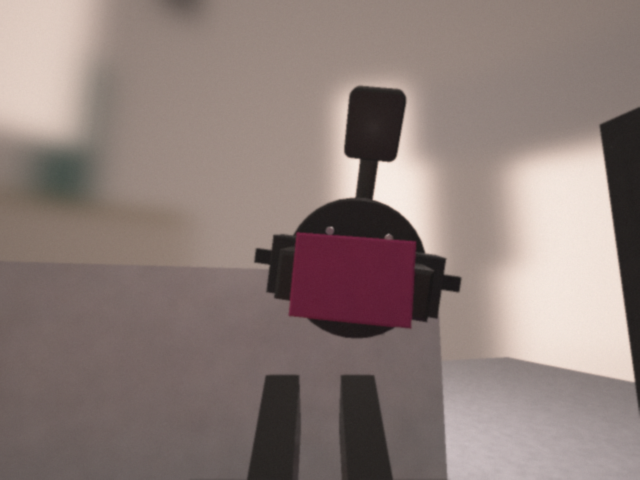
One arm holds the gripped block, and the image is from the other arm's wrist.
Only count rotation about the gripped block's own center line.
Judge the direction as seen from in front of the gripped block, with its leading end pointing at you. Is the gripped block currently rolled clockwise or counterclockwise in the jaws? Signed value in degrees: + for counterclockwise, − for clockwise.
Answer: 3.2

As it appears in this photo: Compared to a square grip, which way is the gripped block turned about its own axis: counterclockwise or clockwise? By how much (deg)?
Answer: counterclockwise, 3.2 degrees

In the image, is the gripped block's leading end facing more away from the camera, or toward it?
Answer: toward

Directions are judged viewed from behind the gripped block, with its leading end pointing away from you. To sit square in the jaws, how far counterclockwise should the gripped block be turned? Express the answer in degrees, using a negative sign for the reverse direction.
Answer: 3.2

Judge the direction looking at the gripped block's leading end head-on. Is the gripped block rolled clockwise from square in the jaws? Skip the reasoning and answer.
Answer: no
